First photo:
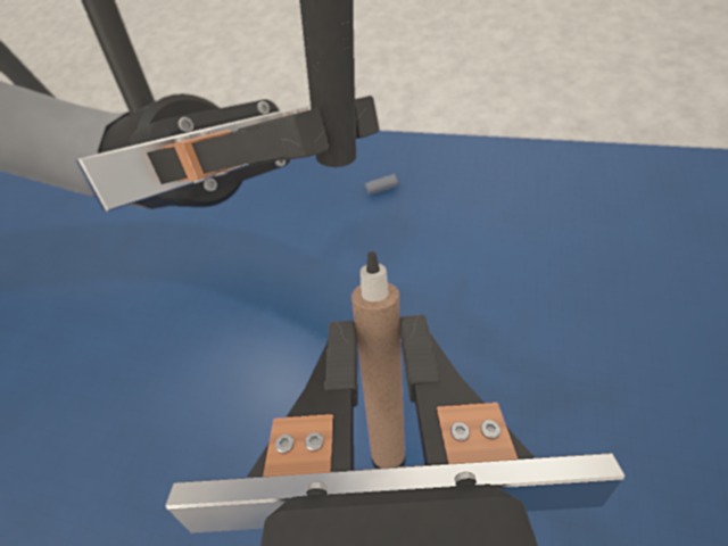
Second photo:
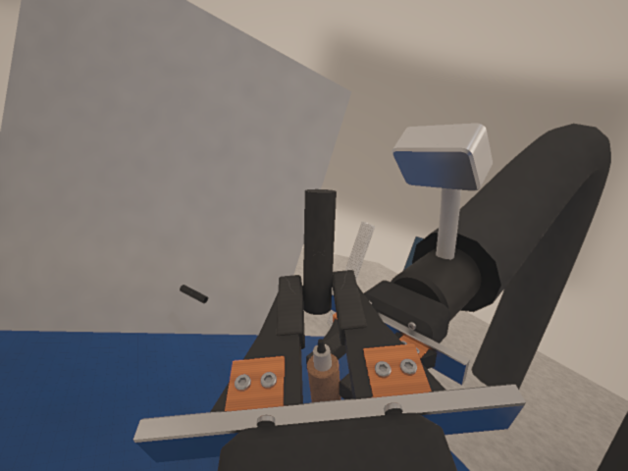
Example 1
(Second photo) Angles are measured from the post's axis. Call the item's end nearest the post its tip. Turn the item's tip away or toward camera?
away
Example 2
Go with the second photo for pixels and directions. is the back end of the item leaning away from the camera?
yes
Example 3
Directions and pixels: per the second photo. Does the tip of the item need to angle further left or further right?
Further right
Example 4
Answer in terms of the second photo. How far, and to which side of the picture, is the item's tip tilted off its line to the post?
7° to the left
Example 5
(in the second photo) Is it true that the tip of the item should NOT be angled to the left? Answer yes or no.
yes
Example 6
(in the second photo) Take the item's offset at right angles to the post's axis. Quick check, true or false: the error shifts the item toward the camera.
True
